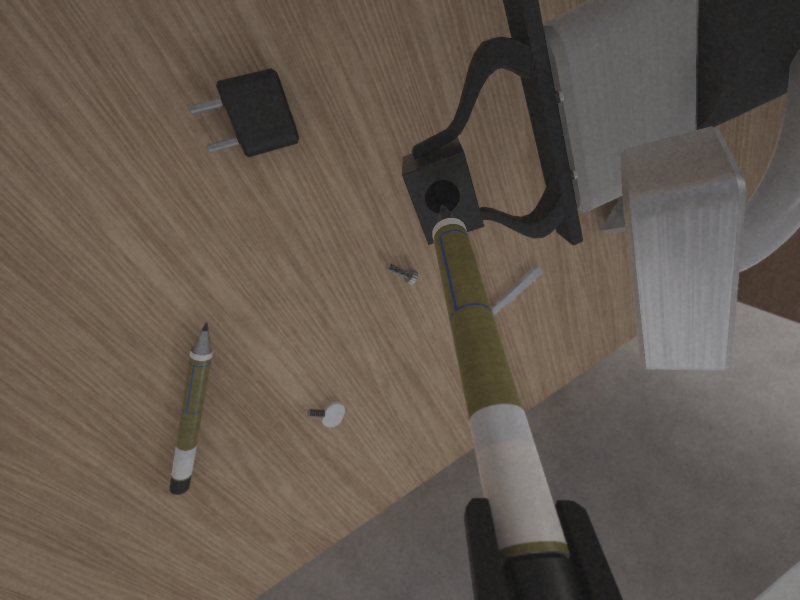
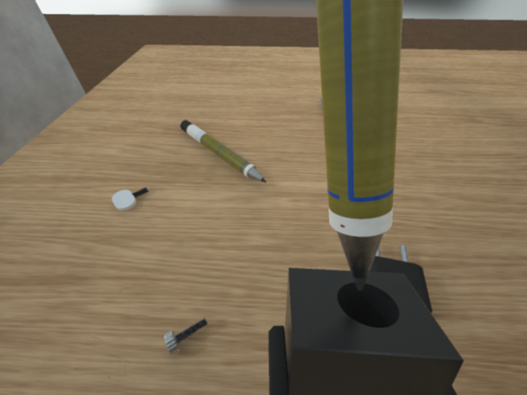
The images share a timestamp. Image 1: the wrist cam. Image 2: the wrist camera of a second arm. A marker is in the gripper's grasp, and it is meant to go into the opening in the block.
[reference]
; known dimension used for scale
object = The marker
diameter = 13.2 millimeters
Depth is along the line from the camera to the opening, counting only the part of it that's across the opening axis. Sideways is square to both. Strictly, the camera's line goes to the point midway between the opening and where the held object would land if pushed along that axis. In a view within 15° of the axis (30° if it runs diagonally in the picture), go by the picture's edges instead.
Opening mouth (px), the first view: (442, 197)
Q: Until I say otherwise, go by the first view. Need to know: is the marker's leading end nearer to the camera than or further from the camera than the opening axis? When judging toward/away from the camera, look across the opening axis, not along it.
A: Further
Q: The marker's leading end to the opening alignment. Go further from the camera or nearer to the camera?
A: Nearer
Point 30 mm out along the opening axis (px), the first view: (448, 227)
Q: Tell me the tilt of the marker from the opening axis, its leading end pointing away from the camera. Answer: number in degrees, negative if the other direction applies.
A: -9
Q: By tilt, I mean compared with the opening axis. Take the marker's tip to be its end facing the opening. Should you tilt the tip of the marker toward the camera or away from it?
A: away
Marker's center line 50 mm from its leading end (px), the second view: (358, 75)
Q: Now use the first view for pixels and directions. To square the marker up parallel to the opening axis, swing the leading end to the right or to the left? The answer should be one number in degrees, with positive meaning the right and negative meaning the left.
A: 2
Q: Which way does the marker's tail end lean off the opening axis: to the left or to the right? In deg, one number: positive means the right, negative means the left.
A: 2
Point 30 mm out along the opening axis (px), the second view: (391, 195)
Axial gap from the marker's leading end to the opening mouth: 4 mm
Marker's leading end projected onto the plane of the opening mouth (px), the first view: (441, 202)
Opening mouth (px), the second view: (367, 302)
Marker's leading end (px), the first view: (442, 205)
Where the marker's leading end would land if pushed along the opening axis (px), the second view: (357, 299)
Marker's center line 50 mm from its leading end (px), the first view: (462, 284)
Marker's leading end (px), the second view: (359, 288)
